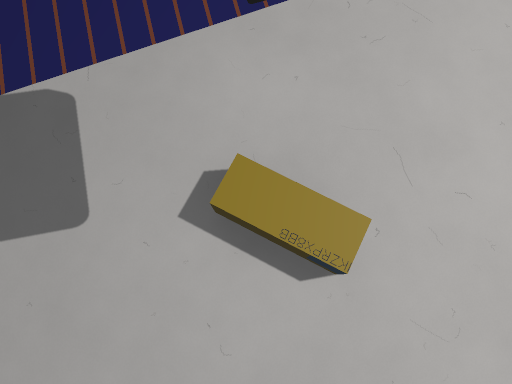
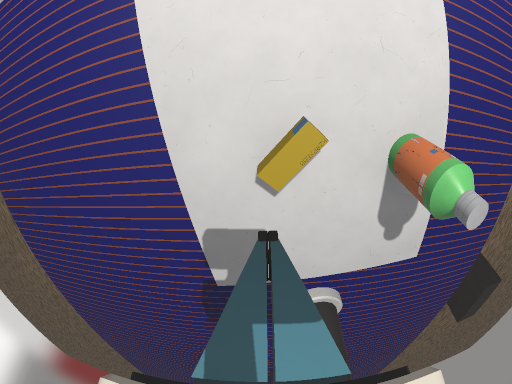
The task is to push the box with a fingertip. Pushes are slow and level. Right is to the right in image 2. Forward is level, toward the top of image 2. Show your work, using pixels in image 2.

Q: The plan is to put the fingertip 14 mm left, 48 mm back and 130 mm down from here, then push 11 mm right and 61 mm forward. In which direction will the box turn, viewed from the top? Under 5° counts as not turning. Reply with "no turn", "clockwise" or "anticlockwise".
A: Center of mass: (291, 153)
Path: (251, 196) to (262, 143)
Looking along the push, its line passes 30 mm left of the center of mass.
Pushing on the left turns it clockwise.
Answer: clockwise
